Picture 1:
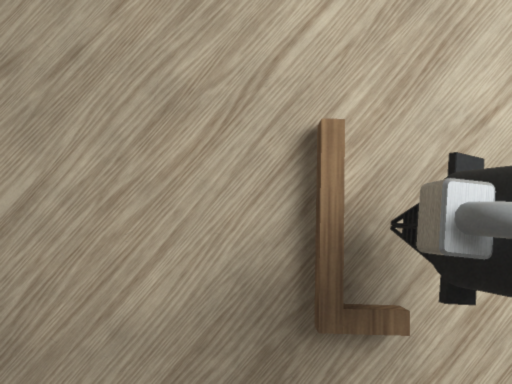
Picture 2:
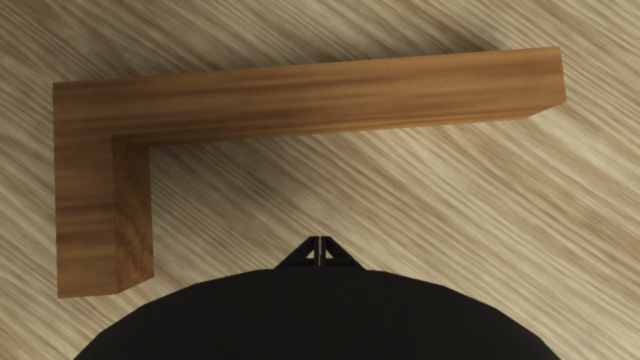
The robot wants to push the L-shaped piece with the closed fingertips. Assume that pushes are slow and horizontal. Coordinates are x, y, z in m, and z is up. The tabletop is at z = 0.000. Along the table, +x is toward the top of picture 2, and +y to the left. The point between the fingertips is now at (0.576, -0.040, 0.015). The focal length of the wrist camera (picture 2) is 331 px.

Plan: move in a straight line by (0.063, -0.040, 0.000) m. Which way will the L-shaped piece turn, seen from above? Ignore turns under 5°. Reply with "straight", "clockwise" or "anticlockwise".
anticlockwise
